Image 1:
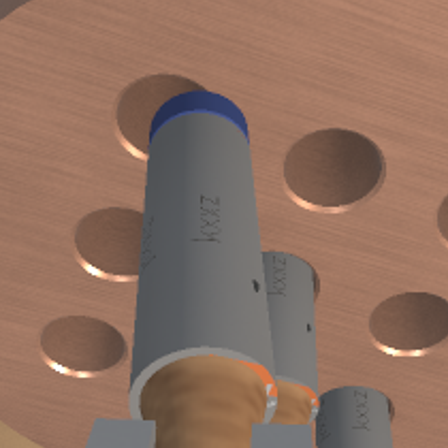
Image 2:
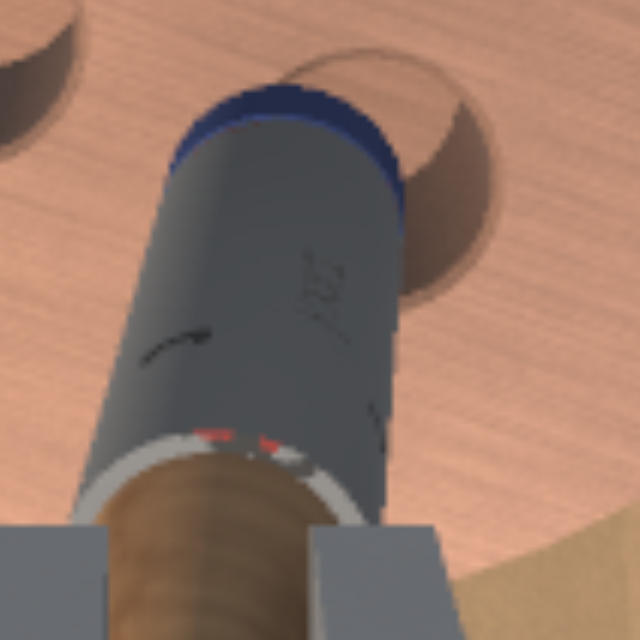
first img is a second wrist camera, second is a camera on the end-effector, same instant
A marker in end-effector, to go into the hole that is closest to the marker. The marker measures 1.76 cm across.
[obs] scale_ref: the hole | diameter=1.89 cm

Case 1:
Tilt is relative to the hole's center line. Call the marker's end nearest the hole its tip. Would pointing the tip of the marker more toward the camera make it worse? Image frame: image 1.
No
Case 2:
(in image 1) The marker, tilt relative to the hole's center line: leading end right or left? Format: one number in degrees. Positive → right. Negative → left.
-4
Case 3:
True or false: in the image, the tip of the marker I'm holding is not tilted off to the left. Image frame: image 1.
False
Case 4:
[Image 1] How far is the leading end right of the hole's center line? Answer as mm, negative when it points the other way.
6.0
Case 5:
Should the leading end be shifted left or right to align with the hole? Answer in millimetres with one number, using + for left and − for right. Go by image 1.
6.0
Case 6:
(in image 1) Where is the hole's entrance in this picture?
[167, 121]
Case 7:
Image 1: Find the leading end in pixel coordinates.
[199, 131]
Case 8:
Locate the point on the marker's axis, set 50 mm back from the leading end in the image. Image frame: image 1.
[202, 322]
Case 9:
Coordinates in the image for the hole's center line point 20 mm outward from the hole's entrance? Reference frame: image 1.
[155, 190]
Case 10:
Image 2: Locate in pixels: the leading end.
[286, 194]
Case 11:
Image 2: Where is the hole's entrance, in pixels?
[366, 184]
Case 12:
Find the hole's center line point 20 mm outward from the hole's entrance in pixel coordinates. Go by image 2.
[380, 255]
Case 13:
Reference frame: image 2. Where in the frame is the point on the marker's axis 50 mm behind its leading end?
[236, 475]
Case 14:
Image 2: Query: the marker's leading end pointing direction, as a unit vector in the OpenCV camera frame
[0.10, -0.29, 0.95]
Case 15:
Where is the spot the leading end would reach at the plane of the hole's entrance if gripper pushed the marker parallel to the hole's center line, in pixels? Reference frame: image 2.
[285, 184]
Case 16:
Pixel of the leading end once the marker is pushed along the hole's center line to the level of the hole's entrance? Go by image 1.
[200, 121]
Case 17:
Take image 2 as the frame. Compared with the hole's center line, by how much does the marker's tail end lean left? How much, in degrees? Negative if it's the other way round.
5
